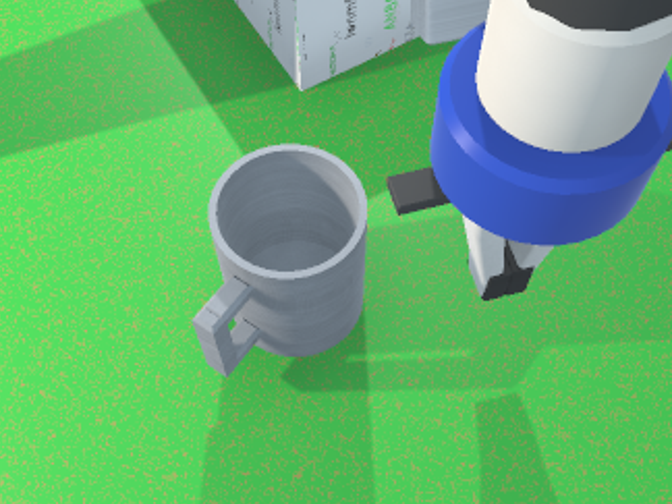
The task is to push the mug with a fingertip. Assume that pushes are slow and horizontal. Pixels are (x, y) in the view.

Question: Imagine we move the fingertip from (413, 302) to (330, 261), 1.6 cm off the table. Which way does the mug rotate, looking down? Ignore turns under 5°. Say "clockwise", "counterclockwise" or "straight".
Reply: counterclockwise
